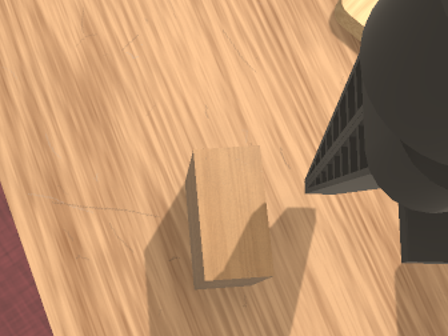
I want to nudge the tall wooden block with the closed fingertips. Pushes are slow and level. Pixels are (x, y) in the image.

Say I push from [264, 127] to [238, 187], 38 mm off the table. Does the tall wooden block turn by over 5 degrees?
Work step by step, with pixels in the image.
In the image, it goes mostly down.
The center of mass is at [224, 223].
The push's line passes through the center of mass.
Pushing down, through the center of mass, slides it with almost no turn.
Answer: No.
